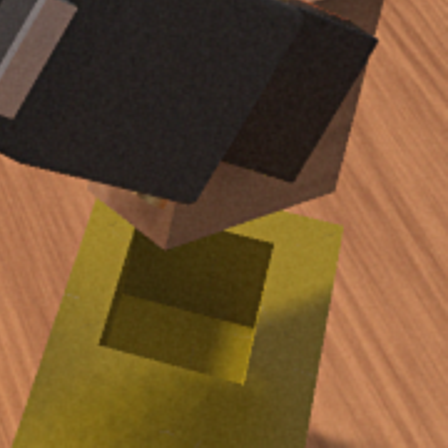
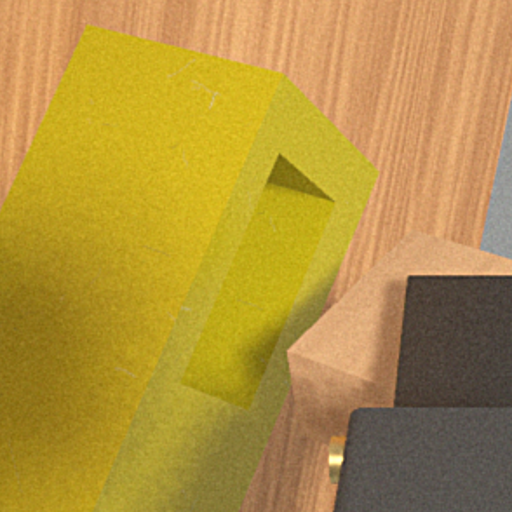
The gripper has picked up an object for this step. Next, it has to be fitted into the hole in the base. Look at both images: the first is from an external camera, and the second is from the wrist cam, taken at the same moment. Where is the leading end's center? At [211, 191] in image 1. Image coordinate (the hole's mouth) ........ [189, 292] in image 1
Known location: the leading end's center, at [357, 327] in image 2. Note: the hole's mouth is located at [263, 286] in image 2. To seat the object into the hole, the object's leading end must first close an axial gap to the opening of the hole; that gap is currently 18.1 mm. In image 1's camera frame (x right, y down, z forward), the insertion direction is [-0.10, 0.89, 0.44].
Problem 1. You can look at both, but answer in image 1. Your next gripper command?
Turn the object 38° counterclockwise, as seen from its tail end. Then push it straight in.
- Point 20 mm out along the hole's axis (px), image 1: [215, 175]
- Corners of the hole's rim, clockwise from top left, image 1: [140, 209], [274, 243], [243, 384], [98, 345]
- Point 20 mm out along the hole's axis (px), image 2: [371, 323]
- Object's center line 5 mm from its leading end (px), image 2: [386, 337]
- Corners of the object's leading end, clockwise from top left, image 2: [286, 350], [412, 229], [416, 309], [299, 434]
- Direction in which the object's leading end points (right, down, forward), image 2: [-0.88, -0.30, 0.36]
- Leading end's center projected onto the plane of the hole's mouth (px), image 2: [259, 294]
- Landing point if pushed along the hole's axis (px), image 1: [188, 297]
